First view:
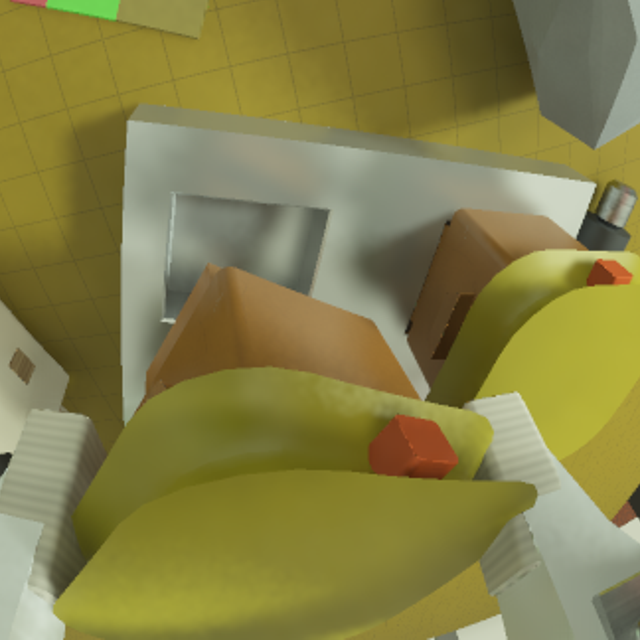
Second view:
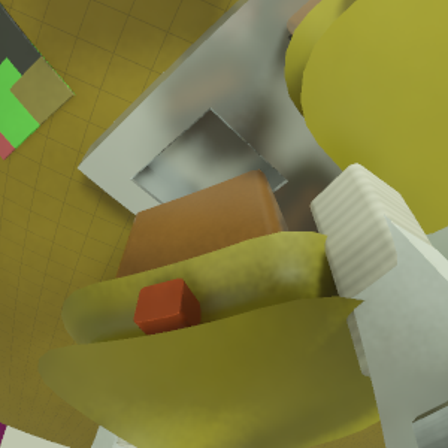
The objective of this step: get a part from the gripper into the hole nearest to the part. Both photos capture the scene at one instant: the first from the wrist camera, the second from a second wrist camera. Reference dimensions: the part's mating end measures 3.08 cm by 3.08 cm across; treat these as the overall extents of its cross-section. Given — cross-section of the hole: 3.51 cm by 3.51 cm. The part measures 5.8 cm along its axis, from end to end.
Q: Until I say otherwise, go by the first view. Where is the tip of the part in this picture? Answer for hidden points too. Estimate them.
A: [240, 341]
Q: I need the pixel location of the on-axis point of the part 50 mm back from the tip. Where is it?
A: [284, 553]
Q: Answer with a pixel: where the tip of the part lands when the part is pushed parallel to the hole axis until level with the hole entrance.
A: [238, 295]
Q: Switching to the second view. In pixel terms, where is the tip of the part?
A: [227, 228]
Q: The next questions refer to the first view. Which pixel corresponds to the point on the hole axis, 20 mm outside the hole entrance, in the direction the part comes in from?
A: [246, 325]
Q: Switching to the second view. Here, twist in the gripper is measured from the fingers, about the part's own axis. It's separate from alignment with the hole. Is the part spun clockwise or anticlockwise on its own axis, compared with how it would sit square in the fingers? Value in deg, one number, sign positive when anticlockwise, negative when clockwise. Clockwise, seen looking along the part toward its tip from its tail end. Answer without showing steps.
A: -30
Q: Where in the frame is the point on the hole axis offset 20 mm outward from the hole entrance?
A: [209, 222]
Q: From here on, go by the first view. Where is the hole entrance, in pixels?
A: [242, 270]
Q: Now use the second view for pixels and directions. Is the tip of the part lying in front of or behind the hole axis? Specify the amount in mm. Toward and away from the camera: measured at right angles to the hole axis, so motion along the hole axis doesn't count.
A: behind, 6 mm
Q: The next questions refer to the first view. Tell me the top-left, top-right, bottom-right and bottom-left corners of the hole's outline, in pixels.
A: [173, 194], [330, 211], [299, 331], [163, 320]
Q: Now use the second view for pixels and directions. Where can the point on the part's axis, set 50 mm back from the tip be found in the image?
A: [237, 382]
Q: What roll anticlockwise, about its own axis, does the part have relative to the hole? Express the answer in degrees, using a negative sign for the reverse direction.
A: -20
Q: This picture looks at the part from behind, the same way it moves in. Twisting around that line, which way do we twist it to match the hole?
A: Counterclockwise.
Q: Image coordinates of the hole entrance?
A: [209, 181]
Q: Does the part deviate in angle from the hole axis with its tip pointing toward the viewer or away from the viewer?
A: away
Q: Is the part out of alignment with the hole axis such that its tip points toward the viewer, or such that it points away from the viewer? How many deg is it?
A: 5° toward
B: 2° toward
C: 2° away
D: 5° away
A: D
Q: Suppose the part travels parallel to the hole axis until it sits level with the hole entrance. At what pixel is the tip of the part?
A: [225, 195]
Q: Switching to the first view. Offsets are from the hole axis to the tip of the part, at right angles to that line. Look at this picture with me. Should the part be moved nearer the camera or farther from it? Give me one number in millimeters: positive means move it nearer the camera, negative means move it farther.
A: +7 mm
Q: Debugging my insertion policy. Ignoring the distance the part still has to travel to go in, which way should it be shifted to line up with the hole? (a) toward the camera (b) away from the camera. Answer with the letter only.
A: a
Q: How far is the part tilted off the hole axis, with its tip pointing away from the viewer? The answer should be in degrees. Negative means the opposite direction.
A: 3
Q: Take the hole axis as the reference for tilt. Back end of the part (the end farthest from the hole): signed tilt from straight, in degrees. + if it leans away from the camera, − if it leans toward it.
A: -3°
